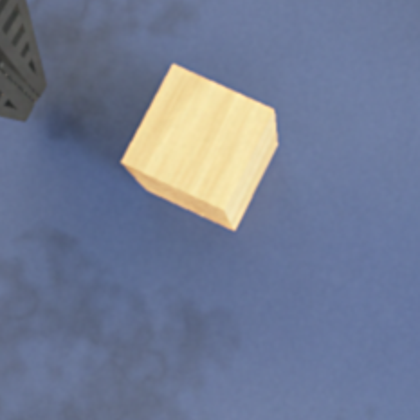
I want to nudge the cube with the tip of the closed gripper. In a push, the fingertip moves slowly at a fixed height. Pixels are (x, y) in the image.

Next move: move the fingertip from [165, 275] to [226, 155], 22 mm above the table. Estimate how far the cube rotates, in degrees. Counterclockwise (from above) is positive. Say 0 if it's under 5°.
26
